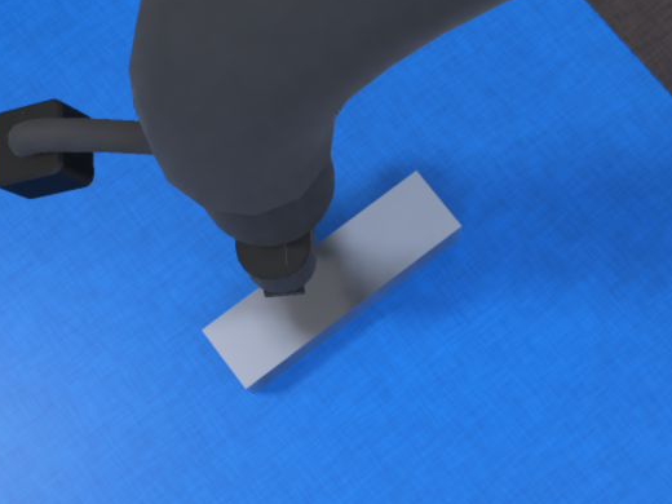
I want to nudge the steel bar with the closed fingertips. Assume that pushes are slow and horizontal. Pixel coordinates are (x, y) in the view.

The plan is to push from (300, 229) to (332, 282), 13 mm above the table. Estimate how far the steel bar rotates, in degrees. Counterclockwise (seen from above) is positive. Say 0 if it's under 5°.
0
